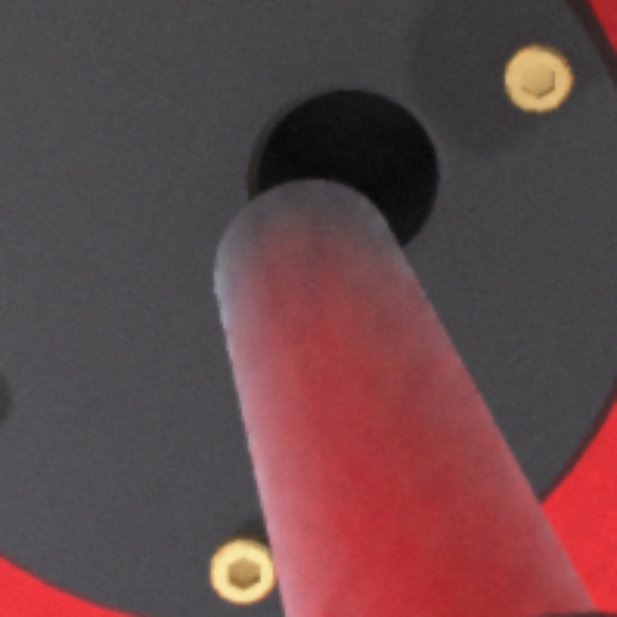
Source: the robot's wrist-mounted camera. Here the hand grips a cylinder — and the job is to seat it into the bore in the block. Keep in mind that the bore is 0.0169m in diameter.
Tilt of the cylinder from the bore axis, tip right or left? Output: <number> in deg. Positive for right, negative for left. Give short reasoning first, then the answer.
Tip at [306, 267]
50 mm back along its center line: [417, 566]
If it were straight, that would be at [244, 574]
The difference has a component of 169.8 px right
At about 17.61 px/mm, that's 169.8 / 17.61 = 9.6 mm
Its rear end leans asin(9.6 / 50) = 11° that way, so its tip points left
Answer: -11

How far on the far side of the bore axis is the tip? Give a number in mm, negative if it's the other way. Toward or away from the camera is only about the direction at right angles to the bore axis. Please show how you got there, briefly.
Tip at [306, 267], bore at [348, 181]
Gap along the axis ≈ 12.5 mm
Pushed straight in, it lands at [315, 220]
Its miss has a component of 44.2 px farther from the camera
Scale that way ≈ 10.53 px/mm
Offset = 44.2 / 10.53 = 4.2 mm
Answer: 4.2
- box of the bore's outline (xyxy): [257, 92, 439, 268]
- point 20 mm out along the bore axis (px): [337, 253]
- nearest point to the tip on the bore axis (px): [342, 224]
